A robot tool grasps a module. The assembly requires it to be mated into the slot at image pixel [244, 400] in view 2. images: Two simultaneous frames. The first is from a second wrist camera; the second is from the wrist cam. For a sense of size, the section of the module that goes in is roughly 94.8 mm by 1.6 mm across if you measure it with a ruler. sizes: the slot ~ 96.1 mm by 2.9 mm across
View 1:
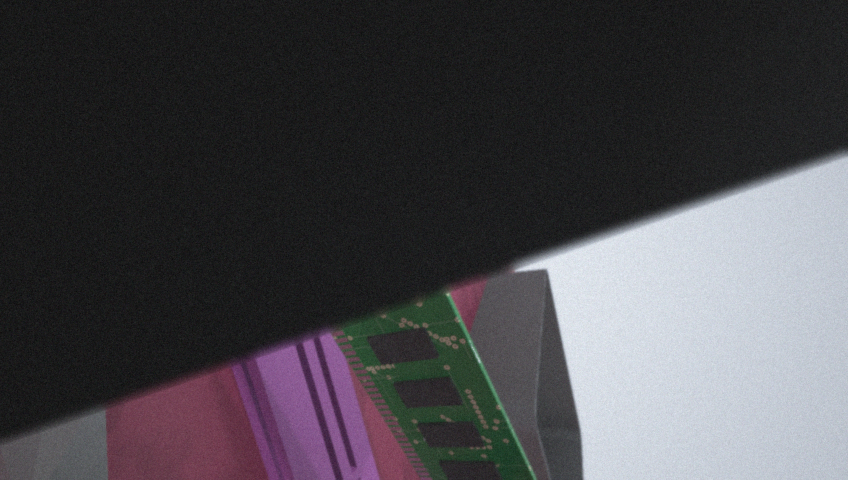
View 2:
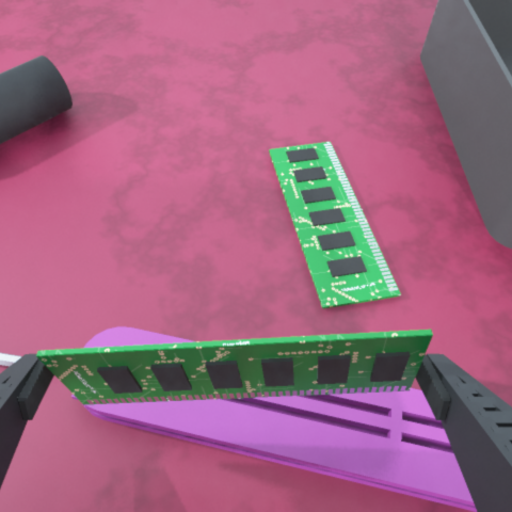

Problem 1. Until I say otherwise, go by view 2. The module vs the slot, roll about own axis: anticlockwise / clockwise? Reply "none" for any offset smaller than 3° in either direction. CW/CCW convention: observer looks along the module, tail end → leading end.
anticlockwise

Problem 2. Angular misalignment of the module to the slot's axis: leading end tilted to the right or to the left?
right

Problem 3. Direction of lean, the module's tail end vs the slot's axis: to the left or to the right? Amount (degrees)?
6.7° left

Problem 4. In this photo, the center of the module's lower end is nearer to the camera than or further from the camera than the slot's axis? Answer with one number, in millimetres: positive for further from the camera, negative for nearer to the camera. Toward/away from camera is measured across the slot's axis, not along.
-7

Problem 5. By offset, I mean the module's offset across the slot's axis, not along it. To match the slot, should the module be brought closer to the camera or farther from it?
Farther

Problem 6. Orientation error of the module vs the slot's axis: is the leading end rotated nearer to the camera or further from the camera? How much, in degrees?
1.1° nearer
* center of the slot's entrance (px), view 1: (299, 347)
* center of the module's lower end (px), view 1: (349, 359)
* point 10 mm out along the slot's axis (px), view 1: (327, 346)
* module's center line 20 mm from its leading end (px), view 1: (418, 350)
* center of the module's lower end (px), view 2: (241, 395)
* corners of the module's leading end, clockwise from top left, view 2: (92, 399), (399, 386), (400, 391), (91, 404)
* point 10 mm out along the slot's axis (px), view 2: (245, 389)
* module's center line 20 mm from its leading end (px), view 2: (233, 366)
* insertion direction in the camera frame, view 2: [0.00, 0.60, 0.80]
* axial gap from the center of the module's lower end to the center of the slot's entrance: 22 mm
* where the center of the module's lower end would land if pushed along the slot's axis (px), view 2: (240, 420)
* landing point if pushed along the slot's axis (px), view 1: (283, 359)
